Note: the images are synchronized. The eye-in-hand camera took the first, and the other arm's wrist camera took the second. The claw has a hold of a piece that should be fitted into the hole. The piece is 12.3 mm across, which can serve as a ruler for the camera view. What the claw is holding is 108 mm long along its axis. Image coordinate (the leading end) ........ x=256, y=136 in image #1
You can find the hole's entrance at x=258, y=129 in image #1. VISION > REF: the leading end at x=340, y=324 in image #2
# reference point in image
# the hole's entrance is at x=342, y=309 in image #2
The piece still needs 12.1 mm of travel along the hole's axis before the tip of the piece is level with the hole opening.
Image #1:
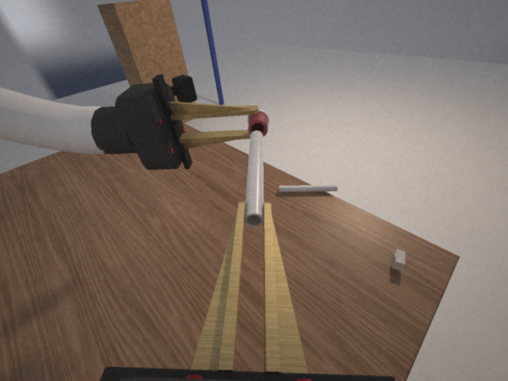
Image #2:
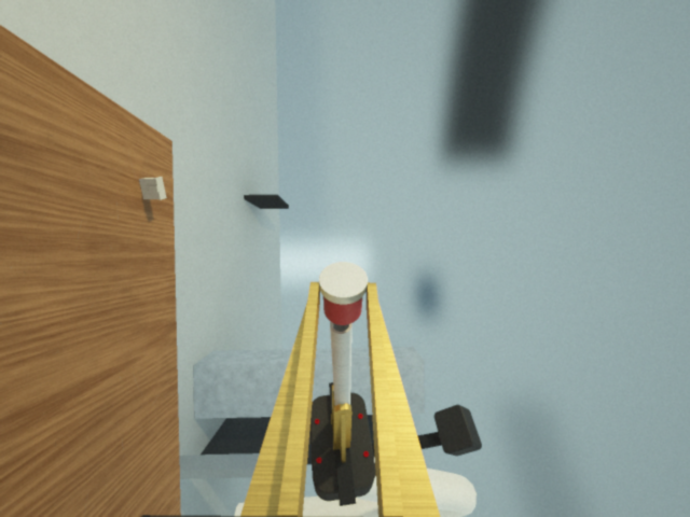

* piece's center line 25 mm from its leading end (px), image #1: x=256, y=150
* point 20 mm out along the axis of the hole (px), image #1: x=257, y=139
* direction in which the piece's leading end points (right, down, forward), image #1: [0.02, -0.66, 0.75]
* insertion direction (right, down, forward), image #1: [0.02, -0.67, 0.74]
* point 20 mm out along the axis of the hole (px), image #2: x=342, y=330
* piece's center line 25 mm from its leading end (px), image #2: x=341, y=347
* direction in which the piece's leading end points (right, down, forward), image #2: [0.00, -0.71, -0.70]
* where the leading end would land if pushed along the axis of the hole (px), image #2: x=341, y=311
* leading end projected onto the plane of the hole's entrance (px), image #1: x=256, y=130
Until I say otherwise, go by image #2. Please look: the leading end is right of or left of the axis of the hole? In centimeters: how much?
0.1 cm left
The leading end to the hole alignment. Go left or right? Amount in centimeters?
0.1 cm right
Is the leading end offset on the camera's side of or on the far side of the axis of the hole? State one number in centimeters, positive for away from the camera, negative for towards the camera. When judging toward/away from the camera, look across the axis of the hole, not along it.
-0.1
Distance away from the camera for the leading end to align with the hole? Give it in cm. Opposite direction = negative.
0.1
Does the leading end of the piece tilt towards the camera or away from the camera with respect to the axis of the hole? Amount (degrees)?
0.2° towards
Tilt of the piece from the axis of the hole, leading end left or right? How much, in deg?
1.1° left
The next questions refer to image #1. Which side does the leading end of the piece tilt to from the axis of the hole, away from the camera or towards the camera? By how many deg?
1.1° away
